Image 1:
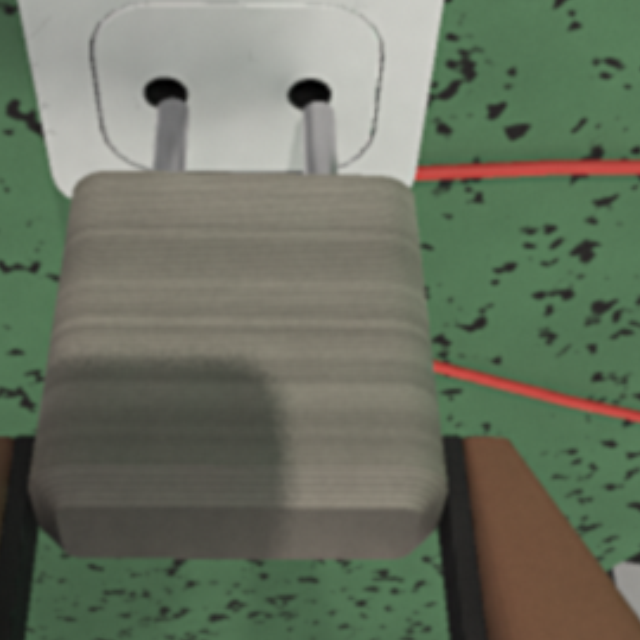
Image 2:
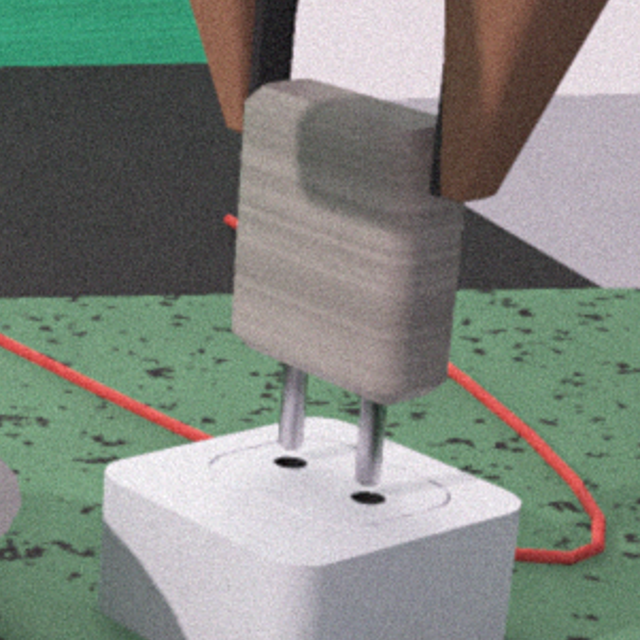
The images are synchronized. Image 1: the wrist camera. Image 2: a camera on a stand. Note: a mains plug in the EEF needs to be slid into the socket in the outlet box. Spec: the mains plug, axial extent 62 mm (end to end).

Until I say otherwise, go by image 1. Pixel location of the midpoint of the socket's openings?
x=237, y=94

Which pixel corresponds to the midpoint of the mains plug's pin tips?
x=246, y=110

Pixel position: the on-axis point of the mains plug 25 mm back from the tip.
x=243, y=252

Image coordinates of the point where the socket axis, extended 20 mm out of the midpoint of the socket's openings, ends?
x=236, y=206

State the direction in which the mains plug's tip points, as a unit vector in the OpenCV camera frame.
[-0.02, -0.77, 0.63]

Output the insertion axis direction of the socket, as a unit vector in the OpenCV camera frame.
[-0.03, -0.79, 0.61]

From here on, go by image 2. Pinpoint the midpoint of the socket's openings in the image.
x=328, y=479

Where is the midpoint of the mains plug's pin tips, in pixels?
x=327, y=464

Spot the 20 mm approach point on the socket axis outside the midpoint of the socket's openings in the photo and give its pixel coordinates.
x=339, y=367

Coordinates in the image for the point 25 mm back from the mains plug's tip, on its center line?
x=338, y=323

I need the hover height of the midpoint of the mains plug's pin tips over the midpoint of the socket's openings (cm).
0.24

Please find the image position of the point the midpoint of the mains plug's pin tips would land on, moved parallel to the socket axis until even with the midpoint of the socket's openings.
x=326, y=477

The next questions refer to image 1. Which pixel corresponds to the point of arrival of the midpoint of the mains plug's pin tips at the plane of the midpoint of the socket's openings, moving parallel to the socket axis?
x=246, y=97

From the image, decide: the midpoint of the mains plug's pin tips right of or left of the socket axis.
Right

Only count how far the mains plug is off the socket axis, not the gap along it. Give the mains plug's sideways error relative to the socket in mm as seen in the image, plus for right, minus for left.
+1.1 mm

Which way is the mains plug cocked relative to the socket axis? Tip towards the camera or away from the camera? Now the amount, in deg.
2 deg away

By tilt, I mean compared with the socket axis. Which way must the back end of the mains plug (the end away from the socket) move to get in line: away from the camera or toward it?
Away from the camera

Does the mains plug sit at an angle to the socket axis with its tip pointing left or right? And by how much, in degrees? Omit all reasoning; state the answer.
0 deg
